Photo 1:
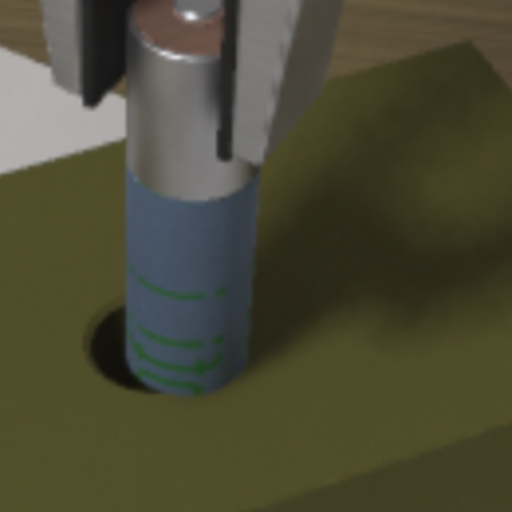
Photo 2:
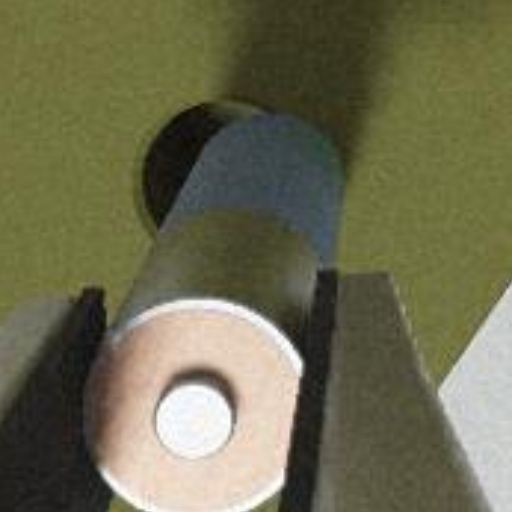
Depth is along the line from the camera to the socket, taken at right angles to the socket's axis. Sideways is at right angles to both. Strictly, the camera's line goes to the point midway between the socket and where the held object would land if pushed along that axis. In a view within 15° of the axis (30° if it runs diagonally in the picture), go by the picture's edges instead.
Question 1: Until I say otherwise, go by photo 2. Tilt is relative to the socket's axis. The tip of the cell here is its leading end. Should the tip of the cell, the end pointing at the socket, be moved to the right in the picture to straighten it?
Yes
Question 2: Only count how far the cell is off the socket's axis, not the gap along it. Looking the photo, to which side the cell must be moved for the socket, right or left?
Left
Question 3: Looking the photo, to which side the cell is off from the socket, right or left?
Right
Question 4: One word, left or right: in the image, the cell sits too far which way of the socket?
right
